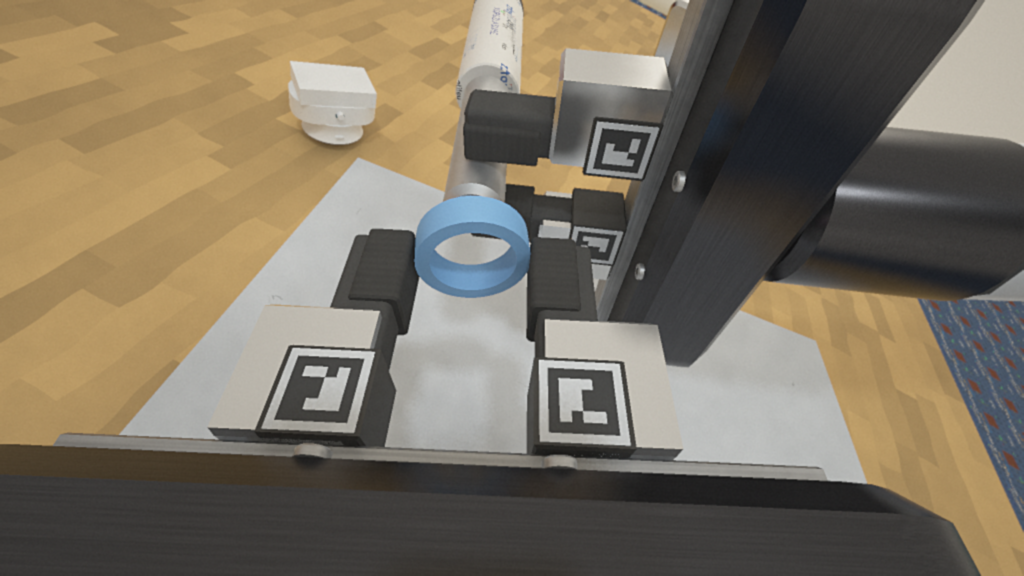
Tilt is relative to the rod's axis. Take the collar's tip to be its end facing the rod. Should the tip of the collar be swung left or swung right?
It should be swung right.
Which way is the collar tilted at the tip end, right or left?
Left
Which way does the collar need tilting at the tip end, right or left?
Right
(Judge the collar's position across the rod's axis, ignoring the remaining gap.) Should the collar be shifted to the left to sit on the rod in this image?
Yes
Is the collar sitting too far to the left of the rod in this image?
No
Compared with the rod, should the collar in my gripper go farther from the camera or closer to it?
It should go farther from the camera.
